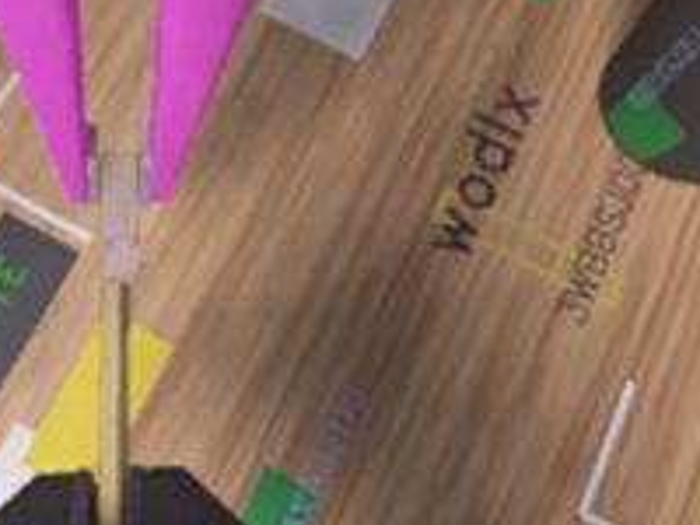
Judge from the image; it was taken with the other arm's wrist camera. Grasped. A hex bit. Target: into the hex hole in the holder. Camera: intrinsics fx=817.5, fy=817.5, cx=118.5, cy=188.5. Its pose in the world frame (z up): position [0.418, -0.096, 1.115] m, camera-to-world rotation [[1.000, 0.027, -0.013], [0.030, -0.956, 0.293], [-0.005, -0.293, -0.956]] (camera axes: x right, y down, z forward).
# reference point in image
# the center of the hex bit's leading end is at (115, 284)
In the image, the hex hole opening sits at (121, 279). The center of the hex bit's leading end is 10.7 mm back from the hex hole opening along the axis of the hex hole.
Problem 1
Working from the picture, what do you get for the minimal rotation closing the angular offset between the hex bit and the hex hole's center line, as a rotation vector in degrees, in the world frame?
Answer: [2, 0, 3]
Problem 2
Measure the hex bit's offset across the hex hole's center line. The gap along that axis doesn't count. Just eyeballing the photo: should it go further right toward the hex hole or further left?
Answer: It should go further right.
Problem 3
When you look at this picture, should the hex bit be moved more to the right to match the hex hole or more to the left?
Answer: right
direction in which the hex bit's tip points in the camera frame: [0.01, -0.92, 0.38]
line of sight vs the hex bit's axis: 74°
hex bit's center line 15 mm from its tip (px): (113, 402)
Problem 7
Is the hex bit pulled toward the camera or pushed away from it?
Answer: pulled
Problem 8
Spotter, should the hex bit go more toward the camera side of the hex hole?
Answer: No
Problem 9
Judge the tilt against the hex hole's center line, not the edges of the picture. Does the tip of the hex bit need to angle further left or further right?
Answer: Further left
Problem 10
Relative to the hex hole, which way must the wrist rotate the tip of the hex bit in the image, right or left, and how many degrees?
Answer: Left, 3 degrees
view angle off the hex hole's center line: 76°
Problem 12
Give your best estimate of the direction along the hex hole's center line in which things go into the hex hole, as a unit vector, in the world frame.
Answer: [-0.06, 1.00, -0.07]
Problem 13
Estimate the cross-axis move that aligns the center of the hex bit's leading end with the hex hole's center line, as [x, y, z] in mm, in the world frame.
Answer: [1.2, -2.5, -39.1]
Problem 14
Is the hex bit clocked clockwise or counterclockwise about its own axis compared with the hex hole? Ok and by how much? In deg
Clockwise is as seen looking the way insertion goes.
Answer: Hard to tell from this view: probably between 46° clockwise and 7° counterclockwise. I'd look again from closer, or from another side.
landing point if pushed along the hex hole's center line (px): (113, 206)
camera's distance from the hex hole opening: 14.8 cm
